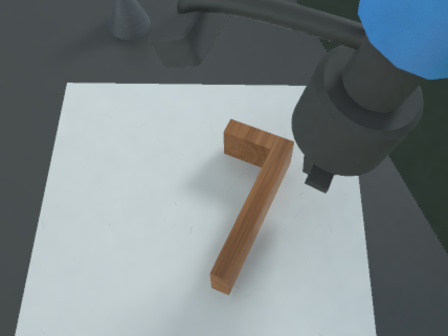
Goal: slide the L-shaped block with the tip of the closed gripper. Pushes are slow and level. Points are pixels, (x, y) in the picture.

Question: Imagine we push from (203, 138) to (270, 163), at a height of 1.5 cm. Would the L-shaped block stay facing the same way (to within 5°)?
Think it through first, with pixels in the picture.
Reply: In the picture, it goes mostly right.
The center of mass is at (253, 195).
The push's line passes above the center of mass.
Pushing right, above the center of mass, turns it clockwise.
Answer: No.
